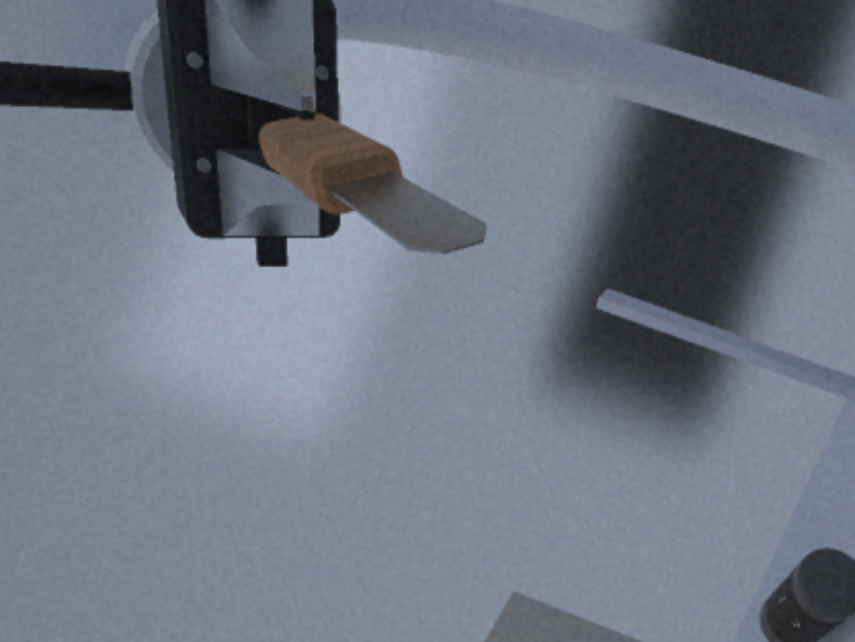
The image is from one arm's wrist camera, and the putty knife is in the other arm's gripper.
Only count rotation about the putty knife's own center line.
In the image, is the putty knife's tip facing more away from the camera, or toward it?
toward

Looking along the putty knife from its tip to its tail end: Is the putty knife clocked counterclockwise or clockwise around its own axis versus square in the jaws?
counterclockwise

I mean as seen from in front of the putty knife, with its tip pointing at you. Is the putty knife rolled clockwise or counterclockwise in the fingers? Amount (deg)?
counterclockwise, 15.0 degrees
